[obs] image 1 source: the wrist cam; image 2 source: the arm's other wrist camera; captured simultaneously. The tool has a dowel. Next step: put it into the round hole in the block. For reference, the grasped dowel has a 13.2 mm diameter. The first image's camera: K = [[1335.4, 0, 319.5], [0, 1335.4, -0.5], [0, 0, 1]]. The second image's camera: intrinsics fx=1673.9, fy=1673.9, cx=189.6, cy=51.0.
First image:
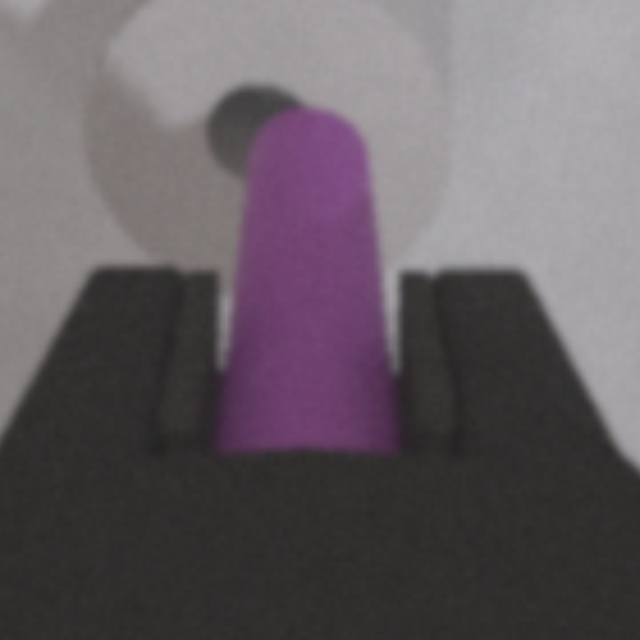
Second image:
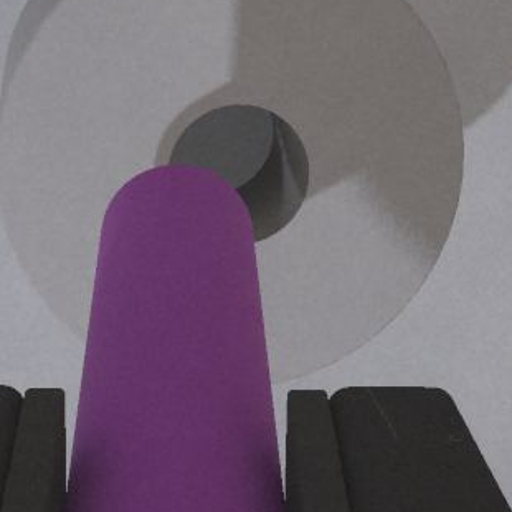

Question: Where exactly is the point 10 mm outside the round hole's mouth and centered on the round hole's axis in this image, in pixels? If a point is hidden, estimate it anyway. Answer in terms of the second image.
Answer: (252, 197)
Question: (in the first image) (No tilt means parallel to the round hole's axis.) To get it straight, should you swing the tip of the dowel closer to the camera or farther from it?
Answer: closer
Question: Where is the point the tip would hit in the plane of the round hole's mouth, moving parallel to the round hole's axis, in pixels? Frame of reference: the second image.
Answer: (166, 206)
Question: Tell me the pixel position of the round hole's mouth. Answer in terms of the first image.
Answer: (261, 135)
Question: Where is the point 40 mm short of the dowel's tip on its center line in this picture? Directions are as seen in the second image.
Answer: (175, 455)
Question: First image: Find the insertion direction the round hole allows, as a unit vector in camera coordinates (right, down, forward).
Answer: [0.09, -0.37, 0.93]
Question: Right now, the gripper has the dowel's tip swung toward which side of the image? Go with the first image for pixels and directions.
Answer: Left
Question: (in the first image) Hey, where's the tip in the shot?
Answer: (309, 161)
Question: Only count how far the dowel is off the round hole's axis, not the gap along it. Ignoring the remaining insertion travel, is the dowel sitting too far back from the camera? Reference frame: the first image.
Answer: No.
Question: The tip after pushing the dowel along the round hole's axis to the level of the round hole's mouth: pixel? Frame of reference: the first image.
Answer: (318, 115)
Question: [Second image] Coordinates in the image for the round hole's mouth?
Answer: (238, 175)
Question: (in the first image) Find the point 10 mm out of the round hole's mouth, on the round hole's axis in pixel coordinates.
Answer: (250, 176)
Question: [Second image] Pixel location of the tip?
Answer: (177, 233)
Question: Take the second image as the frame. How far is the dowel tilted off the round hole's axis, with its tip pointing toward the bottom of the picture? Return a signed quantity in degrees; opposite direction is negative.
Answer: -7
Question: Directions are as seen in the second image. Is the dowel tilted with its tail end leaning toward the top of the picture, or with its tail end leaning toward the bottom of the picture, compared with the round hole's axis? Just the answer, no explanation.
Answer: down
